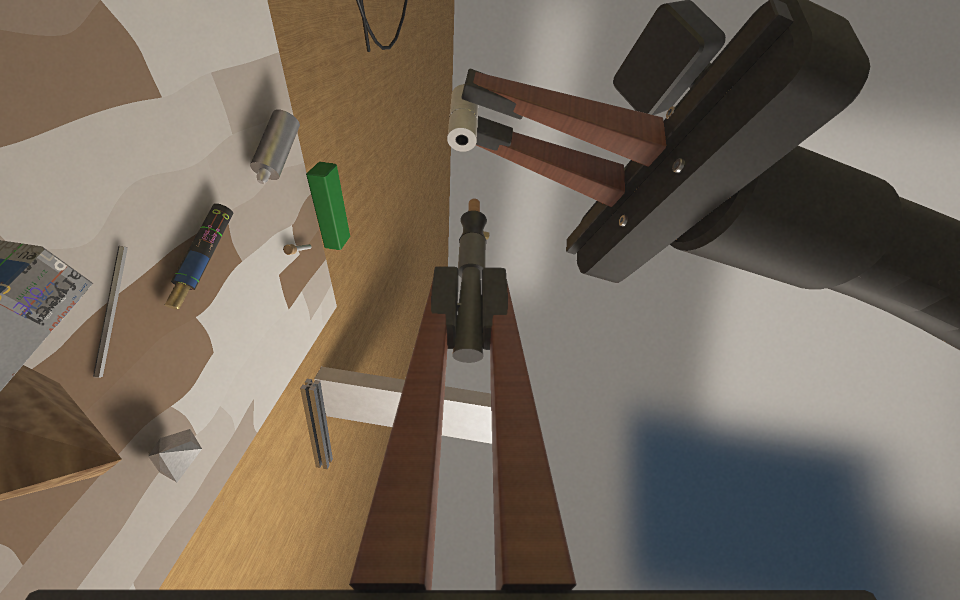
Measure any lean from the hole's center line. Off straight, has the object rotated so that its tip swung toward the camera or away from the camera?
Away from the camera
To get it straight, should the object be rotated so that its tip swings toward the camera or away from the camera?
Toward the camera
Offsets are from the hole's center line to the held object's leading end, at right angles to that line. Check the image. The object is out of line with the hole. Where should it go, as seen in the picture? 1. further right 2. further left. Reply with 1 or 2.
2
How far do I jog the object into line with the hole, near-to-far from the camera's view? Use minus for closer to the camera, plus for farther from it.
-5.6 mm
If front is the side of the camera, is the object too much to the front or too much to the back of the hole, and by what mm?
Too much to the back, 5.6 mm.
